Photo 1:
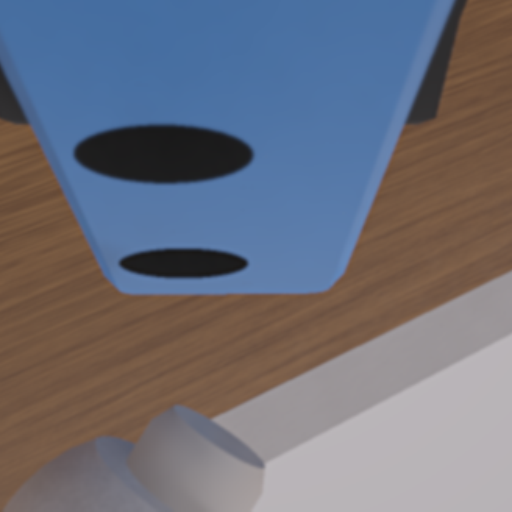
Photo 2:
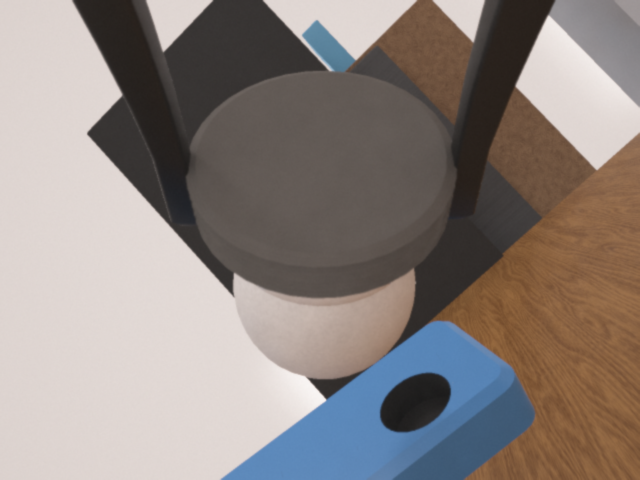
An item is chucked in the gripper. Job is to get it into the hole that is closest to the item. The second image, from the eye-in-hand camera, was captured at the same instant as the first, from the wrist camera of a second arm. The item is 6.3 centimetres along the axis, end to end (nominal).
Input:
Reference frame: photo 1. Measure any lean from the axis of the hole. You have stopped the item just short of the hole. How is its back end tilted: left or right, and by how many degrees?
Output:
Left, 33°

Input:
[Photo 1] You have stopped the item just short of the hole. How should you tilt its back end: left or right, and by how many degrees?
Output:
Right, 33°

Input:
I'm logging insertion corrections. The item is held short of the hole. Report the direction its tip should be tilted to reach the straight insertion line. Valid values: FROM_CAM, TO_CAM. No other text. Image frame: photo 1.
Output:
FROM_CAM

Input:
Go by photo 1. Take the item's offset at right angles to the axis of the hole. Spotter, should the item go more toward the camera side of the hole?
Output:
No

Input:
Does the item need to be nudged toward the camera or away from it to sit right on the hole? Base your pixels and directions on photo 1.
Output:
Away from it

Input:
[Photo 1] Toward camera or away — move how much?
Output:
9.9 mm away from the camera.

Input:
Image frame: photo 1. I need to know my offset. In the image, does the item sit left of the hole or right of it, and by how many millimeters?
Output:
Right of it, 5.0 mm

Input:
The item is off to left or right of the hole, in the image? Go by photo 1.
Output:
Right

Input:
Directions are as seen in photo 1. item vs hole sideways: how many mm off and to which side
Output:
5.0 mm, right
